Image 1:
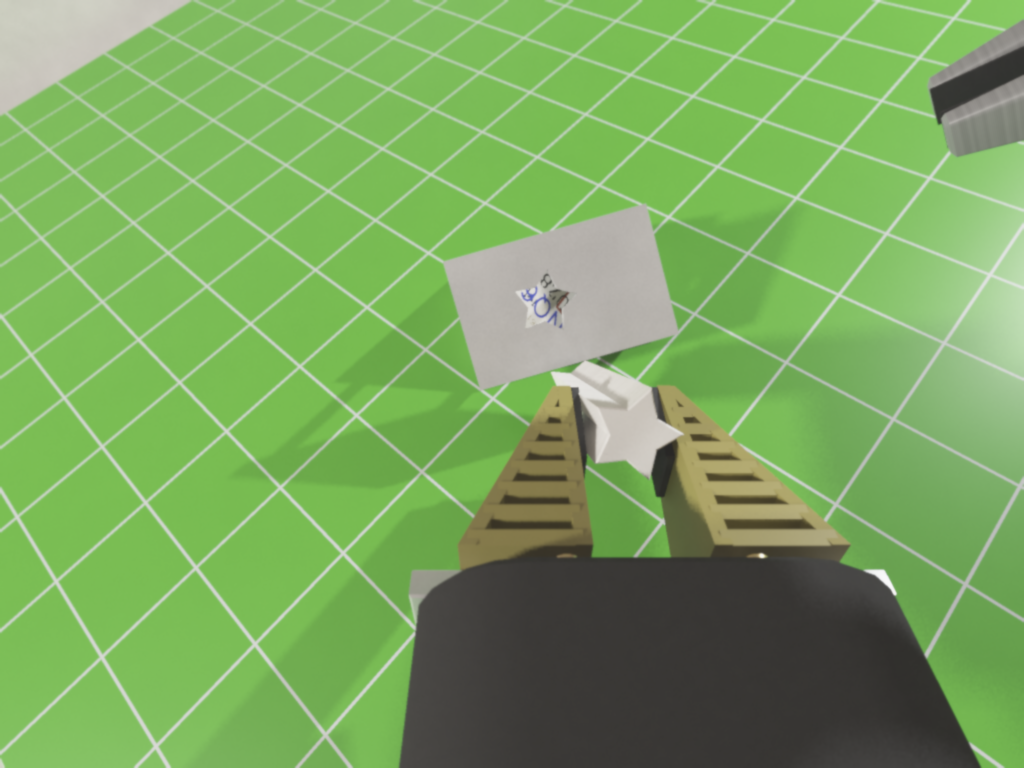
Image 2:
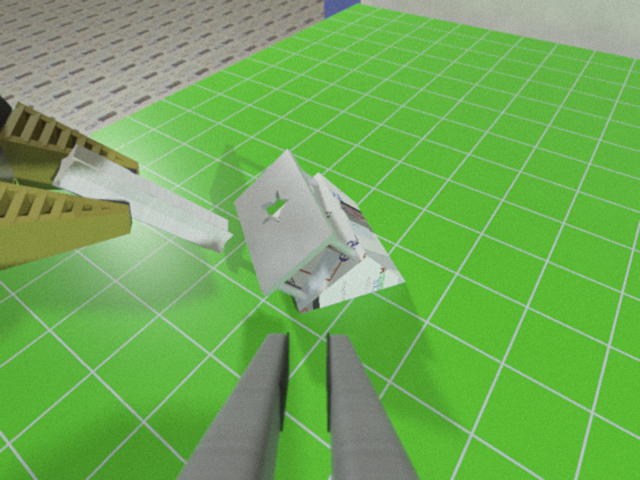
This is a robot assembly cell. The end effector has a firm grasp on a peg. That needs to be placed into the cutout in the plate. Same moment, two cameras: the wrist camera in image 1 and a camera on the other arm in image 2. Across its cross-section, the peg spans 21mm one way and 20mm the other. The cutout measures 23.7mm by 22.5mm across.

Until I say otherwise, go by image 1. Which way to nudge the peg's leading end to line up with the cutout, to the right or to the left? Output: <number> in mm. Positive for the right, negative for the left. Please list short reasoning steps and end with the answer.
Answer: Tip at (575,389), cutout at (545,302)
Gap along the axis ≈ 11.1 mm
Pushed straight in, it lands at (571,386)
Its miss has a component of 26.2 px to the right
Scale that way ≈ 2.64 px/mm
Offset = 26.2 / 2.64 = 9.9 mm
Answer: -9.9
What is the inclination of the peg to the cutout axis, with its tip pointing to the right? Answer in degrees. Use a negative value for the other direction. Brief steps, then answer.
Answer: Tip at (575,389)
50 mm back along its center line: (603,410)
If it were straight, that would be at (598,409)
The difference has a component of 5.0 px to the right
At about 3.55 px/mm, that's 5.0 / 3.55 = 1.4 mm
Its rear end leans asin(1.4 / 50) = 2° that way, so its tip points to the left
Answer: -2
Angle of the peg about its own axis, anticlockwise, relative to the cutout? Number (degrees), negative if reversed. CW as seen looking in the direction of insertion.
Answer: -16
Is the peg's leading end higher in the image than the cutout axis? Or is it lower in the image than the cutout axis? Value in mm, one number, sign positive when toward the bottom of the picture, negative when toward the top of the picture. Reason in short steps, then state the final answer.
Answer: Tip at (575,389), cutout at (545,302)
Gap along the axis ≈ 11.1 mm
Pushed straight in, it lands at (571,386)
Its miss has a component of 83.6 px toward the bottom of the picture
Scale that way ≈ 2.65 px/mm
Offset = 83.6 / 2.65 = 31.5 mm
Answer: +31.5
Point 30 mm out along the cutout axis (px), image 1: (553,299)
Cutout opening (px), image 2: (273,208)
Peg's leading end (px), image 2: (221,238)
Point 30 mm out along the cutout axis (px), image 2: (234,183)
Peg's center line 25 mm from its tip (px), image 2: (184,221)
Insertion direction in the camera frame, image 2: [0.60, 0.38, 0.70]
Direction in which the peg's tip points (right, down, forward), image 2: [0.60, 0.35, 0.71]
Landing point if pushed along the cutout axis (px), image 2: (235,245)
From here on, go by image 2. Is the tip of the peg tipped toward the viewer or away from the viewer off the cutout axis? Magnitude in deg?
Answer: 1° away
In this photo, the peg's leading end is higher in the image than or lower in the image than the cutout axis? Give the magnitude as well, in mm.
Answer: 29.7 mm lower
